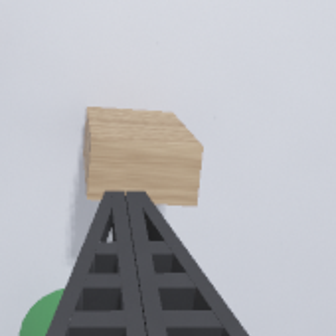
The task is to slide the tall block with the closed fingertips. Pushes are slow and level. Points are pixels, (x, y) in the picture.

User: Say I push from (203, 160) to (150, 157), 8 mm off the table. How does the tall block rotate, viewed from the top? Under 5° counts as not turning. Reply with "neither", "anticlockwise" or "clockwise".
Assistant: clockwise
